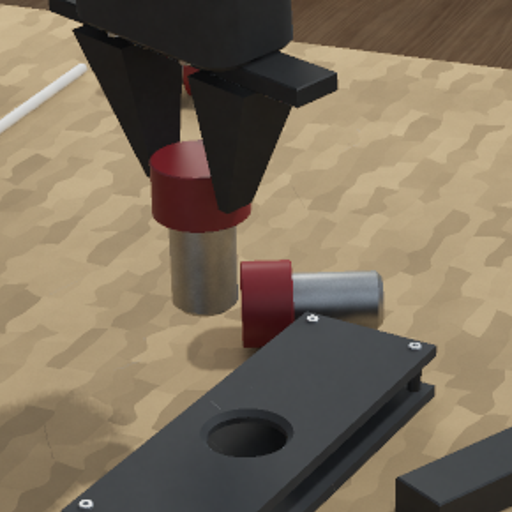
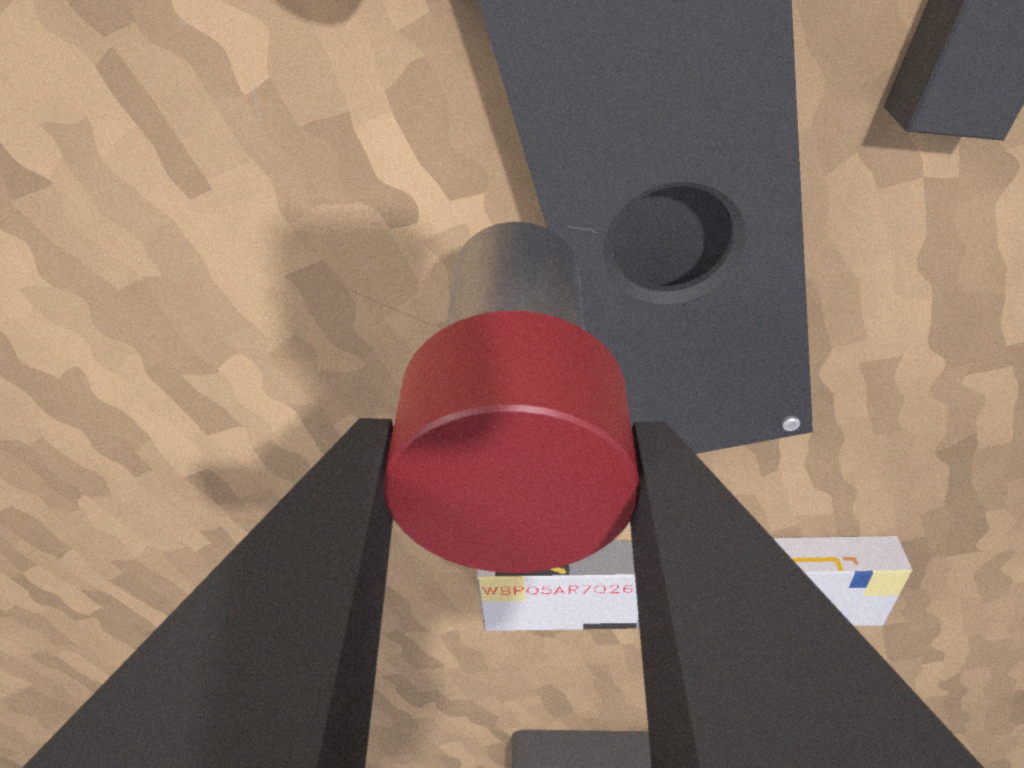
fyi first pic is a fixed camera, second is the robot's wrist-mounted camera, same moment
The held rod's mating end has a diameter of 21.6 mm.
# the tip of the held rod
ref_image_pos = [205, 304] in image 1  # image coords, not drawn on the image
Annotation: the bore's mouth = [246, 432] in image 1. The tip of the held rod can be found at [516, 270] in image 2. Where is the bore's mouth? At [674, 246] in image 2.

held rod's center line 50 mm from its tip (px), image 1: [199, 161]
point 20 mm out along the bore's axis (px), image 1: [245, 377]
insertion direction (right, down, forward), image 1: [0.03, 0.86, 0.52]
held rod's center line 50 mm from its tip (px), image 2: [511, 494]
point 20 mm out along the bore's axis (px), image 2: [689, 301]
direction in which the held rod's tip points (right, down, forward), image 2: [0.01, -0.66, 0.75]
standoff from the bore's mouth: 28.9 mm
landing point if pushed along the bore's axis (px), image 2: [517, 191]
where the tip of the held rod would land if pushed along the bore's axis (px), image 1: [208, 381]
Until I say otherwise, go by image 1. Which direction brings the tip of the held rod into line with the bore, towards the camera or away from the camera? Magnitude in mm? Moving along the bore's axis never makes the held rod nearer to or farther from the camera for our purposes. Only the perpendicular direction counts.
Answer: towards, 33.6 mm
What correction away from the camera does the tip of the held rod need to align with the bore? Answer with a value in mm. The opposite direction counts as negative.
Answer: -33.6
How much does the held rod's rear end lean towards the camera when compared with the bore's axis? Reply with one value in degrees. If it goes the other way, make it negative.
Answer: 0
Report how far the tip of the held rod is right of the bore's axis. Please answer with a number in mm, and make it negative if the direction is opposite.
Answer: -12.0
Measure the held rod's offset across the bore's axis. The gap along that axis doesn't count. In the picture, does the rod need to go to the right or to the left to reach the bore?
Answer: It needs to go to the right.
